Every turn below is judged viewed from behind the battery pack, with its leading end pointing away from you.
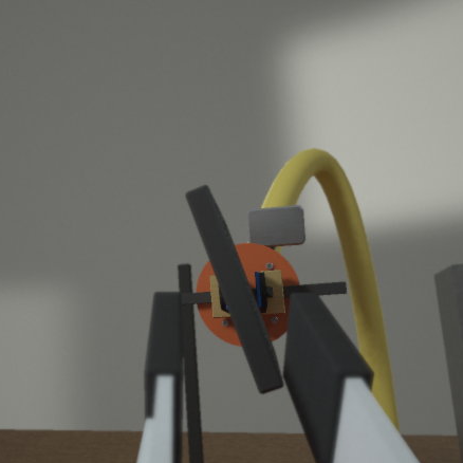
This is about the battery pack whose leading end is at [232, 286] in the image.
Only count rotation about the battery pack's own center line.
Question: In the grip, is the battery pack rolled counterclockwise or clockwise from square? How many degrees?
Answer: Clockwise, 16°
